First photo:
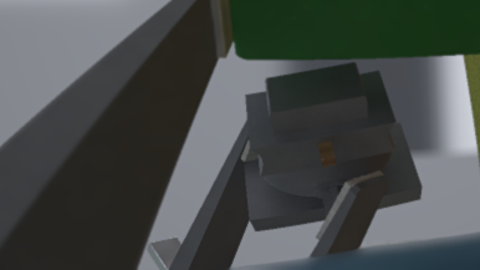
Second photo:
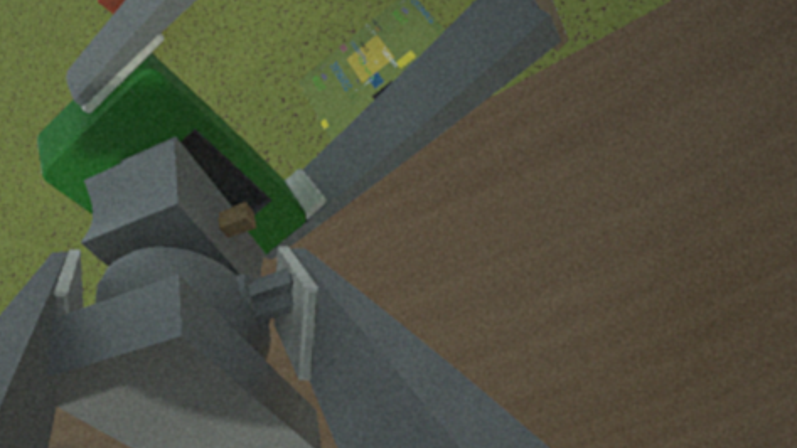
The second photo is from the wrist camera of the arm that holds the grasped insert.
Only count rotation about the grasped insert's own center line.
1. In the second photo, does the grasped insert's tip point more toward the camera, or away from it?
Away

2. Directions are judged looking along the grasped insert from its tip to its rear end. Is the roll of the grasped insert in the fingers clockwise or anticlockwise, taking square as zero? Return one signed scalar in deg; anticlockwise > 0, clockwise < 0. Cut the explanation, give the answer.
-31
